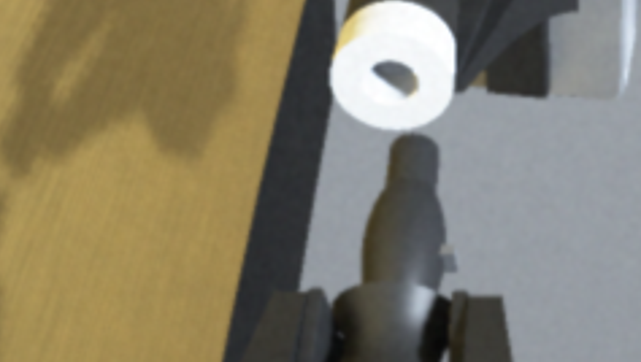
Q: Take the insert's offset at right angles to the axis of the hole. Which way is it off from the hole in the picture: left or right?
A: Right

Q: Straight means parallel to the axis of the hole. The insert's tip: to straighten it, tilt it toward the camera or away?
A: Away, by 6°.

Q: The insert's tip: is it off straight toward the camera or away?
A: Toward, by 6°.

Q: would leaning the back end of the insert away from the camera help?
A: no

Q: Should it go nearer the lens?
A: No

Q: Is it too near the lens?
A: Yes
